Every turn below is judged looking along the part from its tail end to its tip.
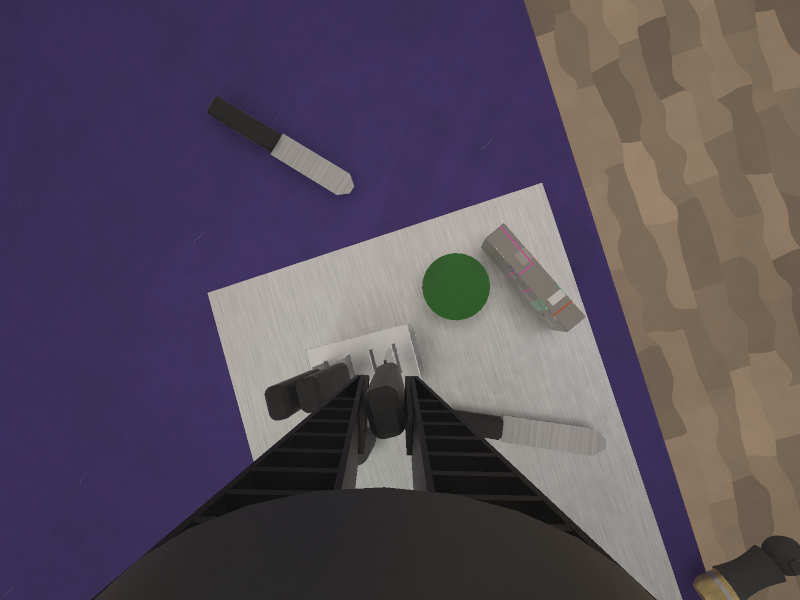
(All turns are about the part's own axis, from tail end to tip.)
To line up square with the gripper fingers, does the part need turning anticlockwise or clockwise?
clockwise
